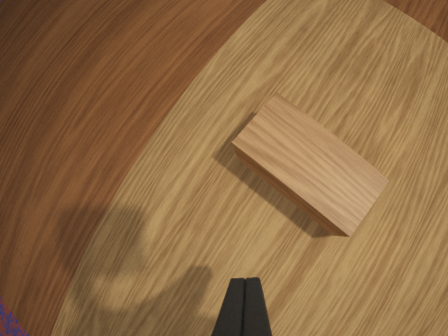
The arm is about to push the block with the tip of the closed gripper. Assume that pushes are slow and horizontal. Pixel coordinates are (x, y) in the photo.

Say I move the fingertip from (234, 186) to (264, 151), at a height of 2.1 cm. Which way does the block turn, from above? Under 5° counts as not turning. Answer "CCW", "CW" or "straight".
CW
